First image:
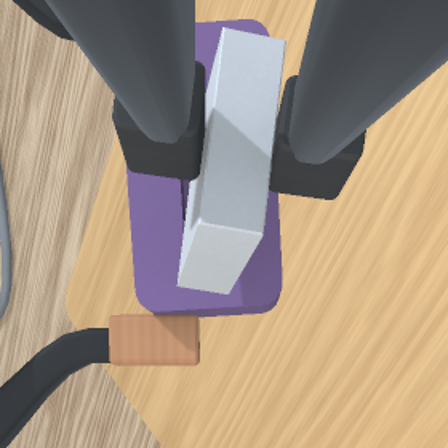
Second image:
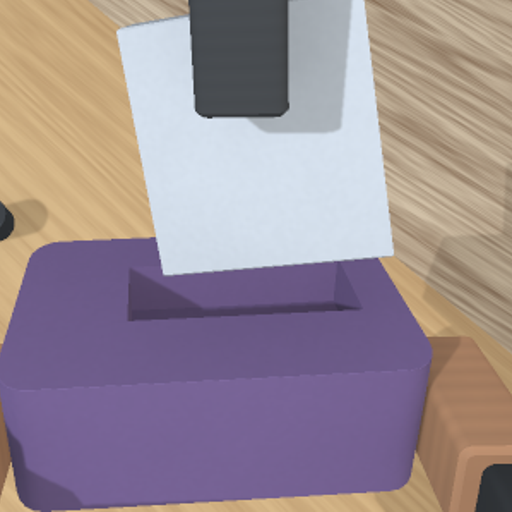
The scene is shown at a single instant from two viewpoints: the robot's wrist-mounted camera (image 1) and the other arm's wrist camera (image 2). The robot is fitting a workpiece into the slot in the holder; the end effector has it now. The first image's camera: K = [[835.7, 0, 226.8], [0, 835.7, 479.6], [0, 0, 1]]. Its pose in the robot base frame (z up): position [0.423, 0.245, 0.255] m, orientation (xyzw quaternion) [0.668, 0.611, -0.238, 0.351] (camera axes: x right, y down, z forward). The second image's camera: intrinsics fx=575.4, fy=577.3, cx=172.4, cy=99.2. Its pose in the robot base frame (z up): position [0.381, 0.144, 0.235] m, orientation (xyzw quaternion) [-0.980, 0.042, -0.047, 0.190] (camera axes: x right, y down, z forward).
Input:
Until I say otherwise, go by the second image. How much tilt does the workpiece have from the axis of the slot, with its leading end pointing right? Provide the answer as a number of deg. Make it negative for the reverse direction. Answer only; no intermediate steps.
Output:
10
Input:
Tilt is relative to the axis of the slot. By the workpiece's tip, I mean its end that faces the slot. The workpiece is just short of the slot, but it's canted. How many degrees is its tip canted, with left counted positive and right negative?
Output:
-10°
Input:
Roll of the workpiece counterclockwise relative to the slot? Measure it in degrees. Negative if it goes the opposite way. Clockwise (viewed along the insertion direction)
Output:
-11
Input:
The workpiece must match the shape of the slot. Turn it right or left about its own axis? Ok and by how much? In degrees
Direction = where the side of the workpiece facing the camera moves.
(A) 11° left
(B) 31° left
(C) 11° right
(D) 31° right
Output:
C
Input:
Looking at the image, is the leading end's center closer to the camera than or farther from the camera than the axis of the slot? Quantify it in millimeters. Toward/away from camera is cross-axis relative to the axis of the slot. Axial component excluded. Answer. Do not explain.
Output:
1.0 mm farther
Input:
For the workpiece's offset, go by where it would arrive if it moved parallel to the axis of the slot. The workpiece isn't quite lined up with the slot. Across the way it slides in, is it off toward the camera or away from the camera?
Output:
away
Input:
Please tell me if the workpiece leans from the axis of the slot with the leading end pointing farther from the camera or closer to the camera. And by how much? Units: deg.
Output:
9° closer
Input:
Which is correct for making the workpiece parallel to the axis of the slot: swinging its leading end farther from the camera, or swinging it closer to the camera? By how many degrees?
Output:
9° farther
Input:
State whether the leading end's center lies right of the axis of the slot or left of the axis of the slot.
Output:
Right
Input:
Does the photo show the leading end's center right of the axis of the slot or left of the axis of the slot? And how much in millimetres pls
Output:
3.6 mm right
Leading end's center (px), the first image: (212, 212)
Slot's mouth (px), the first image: (210, 193)
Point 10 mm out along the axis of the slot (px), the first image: (206, 177)
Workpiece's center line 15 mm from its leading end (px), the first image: (227, 171)
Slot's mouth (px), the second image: (239, 287)
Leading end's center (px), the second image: (274, 250)
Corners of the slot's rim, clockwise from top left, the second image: (129, 267), (337, 257), (363, 309), (127, 321)
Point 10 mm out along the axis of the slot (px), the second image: (241, 209)
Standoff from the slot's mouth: 4.4 mm
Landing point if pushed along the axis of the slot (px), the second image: (272, 283)
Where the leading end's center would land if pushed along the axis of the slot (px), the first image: (213, 218)
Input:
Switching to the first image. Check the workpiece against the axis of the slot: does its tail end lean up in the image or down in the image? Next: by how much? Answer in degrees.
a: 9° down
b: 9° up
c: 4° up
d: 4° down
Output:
b
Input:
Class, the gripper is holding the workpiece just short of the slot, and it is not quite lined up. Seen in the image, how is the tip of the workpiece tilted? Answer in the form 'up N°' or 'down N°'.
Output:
down 9°
